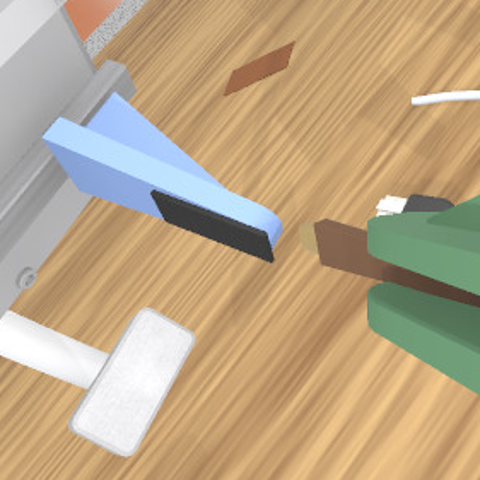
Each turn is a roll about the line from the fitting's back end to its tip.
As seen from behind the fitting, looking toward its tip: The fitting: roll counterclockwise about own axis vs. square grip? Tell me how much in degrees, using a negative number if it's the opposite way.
12
